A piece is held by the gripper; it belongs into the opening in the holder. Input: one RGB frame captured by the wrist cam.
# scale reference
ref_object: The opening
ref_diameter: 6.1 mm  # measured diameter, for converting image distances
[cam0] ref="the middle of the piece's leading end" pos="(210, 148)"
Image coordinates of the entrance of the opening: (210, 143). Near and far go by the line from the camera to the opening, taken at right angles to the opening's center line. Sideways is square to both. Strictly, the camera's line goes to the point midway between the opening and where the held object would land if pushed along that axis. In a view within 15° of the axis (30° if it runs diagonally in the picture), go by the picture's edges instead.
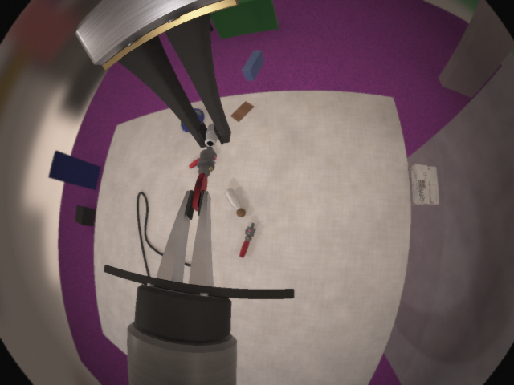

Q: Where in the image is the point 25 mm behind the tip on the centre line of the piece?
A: (205, 169)
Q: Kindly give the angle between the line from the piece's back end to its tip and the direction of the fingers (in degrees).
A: 0
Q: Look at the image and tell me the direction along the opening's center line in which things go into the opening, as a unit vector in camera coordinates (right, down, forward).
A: [0.02, -0.85, 0.53]
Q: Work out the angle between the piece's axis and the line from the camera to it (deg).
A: 46
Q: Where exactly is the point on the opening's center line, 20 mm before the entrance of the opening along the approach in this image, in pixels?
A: (206, 159)
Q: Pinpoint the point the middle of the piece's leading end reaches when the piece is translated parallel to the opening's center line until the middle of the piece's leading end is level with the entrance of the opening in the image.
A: (211, 144)
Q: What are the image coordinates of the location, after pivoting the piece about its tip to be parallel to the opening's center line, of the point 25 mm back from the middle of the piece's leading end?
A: (205, 169)
